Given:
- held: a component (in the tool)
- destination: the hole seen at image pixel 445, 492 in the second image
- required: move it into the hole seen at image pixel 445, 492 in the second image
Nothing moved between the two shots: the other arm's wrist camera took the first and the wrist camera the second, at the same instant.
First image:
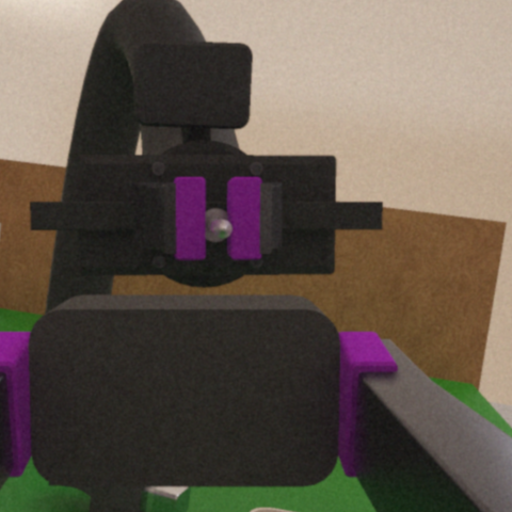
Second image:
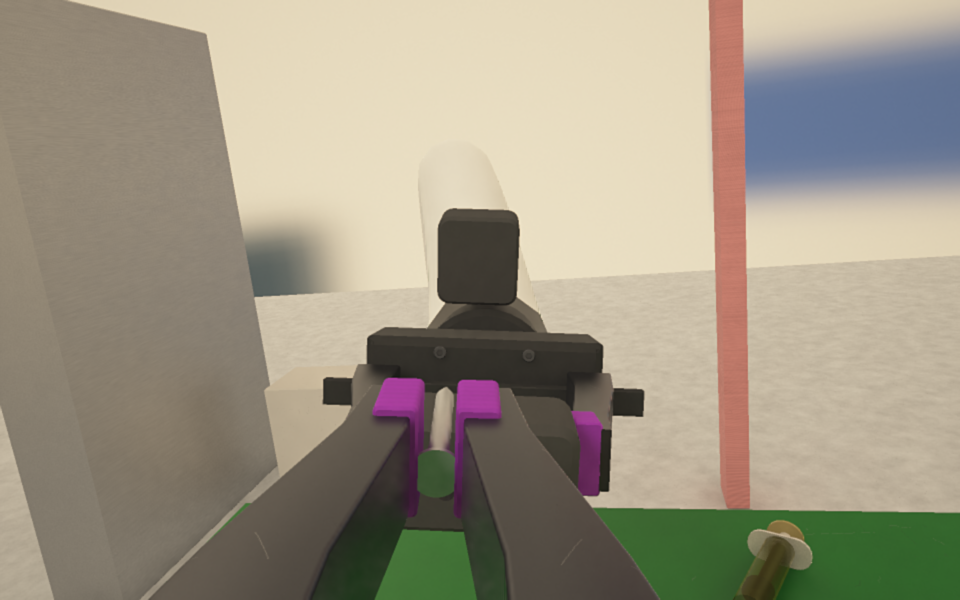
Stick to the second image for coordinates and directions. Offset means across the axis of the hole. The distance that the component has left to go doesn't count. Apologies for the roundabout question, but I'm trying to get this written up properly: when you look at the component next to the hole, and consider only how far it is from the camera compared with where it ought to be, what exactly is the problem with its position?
It's too close to the camera

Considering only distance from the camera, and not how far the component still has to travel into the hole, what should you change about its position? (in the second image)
Move it farther from the camera

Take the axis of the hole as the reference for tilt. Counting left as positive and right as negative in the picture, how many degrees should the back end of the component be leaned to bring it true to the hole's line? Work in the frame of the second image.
2°
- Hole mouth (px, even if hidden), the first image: (225, 385)
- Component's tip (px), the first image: (224, 229)
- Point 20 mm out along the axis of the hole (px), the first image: (223, 363)
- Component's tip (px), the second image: (446, 388)
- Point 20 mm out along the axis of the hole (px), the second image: (438, 538)
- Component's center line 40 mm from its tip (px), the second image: (436, 471)
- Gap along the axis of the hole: 8.0 mm
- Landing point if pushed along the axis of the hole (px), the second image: (448, 376)
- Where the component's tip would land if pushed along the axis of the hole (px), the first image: (224, 231)
